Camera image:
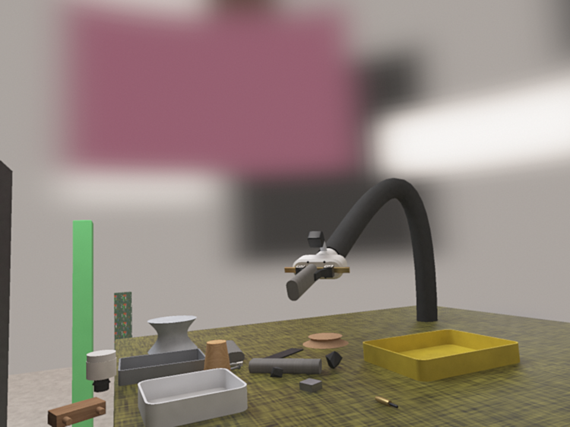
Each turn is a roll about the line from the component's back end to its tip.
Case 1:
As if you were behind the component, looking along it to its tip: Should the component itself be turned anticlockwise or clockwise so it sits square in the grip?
Anticlockwise

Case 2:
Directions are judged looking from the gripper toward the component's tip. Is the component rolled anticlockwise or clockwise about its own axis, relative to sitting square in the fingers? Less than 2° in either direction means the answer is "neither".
Clockwise

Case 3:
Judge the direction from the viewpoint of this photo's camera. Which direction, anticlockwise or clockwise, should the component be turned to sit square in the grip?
Clockwise

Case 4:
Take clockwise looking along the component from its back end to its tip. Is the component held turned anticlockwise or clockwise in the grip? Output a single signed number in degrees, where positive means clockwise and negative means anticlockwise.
5
